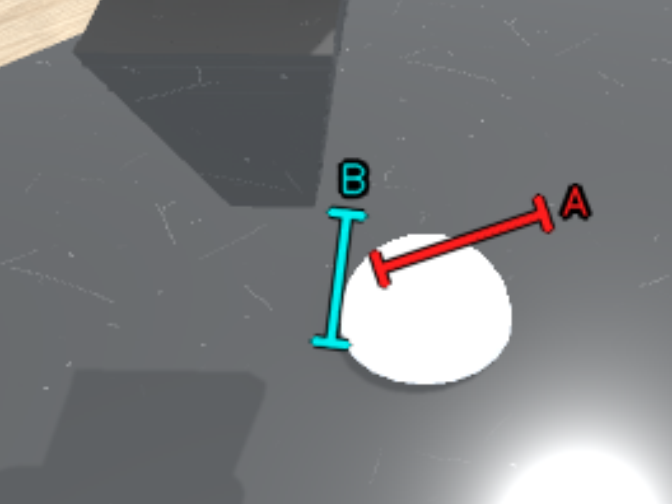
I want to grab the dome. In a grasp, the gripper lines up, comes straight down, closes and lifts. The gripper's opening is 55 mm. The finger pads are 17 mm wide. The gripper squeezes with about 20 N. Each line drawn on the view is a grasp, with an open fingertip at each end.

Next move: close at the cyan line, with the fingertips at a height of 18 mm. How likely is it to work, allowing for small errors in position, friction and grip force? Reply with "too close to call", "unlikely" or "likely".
unlikely
